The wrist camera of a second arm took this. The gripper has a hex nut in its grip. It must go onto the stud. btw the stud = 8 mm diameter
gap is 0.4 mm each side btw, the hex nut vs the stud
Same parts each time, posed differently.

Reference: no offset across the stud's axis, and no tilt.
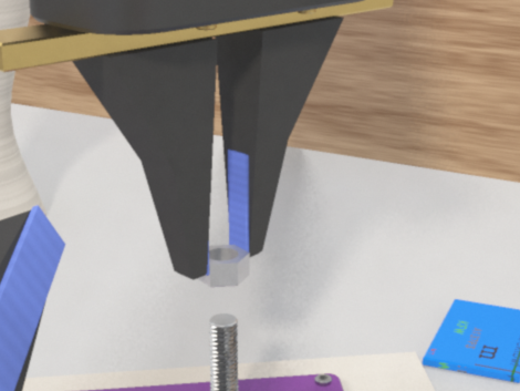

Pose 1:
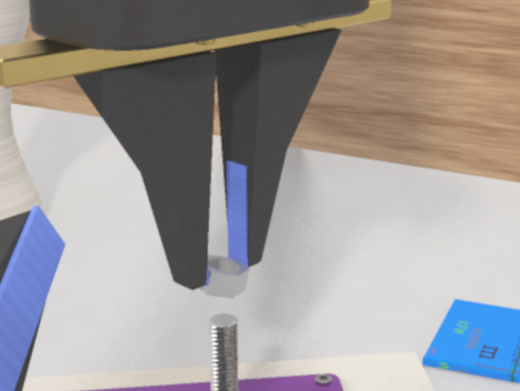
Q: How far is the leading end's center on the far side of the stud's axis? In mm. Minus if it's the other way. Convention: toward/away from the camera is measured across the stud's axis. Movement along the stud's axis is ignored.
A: 1
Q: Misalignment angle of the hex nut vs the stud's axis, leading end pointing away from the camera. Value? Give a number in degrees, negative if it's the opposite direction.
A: -2
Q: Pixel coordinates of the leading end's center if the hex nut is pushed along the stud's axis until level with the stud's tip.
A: (219, 317)
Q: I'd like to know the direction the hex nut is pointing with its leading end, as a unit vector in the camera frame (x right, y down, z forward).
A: [-0.22, 0.95, 0.23]
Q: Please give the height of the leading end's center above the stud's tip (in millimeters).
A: 9 mm

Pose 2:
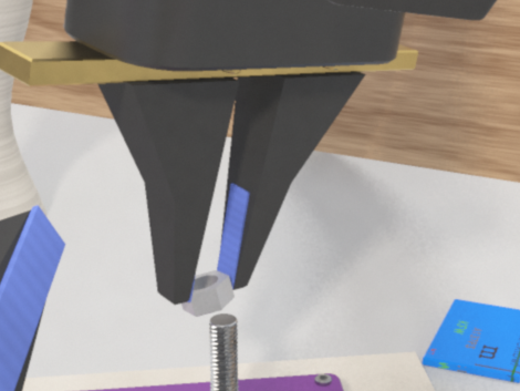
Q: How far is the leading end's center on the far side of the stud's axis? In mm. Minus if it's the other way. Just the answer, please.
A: 3
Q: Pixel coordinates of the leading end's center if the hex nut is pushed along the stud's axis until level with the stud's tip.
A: (209, 315)
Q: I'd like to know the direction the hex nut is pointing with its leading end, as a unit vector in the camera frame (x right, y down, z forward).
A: [0.23, 0.93, 0.29]
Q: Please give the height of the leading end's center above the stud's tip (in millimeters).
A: 4 mm

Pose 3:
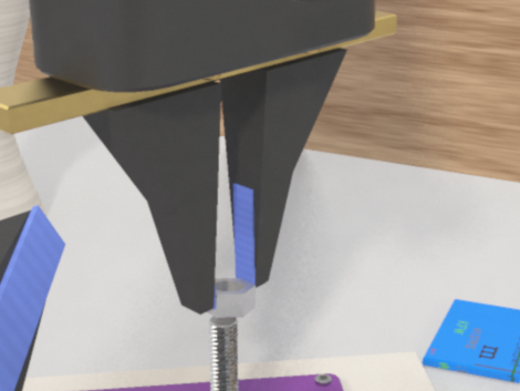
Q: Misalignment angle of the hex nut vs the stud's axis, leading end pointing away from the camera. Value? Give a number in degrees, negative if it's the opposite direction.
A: -5
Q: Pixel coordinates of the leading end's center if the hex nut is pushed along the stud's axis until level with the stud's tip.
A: (228, 319)
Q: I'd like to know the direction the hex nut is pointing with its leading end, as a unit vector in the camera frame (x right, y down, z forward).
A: [-0.04, 0.98, 0.20]
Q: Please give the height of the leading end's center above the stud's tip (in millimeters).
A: 3 mm

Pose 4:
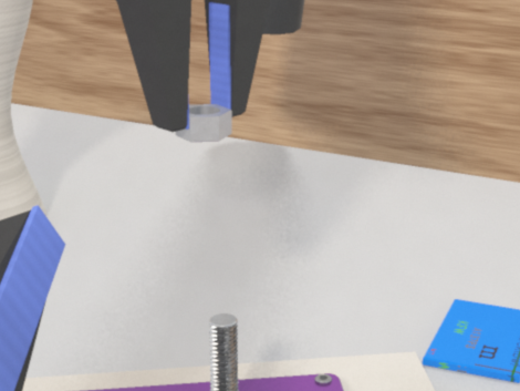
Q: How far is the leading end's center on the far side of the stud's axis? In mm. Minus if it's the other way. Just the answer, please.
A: 3
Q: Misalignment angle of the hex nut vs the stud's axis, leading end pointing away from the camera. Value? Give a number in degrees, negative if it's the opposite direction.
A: 0
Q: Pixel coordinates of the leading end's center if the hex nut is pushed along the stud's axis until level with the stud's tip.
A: (207, 314)
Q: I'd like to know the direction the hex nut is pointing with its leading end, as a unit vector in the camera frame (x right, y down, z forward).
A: [-0.02, 0.96, 0.29]
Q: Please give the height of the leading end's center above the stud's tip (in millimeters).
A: 52 mm

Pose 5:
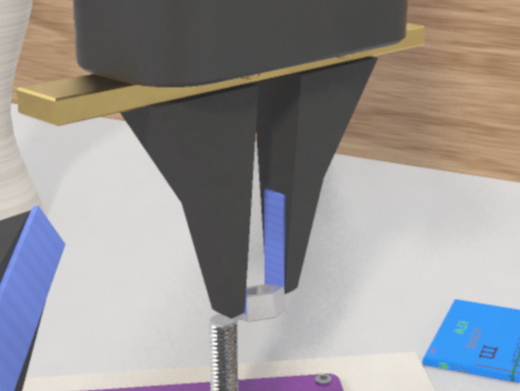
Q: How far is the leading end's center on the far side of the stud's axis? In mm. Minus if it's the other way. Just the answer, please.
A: -1
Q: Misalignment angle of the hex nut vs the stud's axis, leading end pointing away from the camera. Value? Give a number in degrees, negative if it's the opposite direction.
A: -12
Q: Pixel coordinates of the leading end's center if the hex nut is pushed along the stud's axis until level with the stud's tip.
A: (260, 320)
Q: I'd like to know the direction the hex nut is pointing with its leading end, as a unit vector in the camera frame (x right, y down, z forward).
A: [0.12, 0.99, 0.10]
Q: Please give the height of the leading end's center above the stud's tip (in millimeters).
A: 2 mm
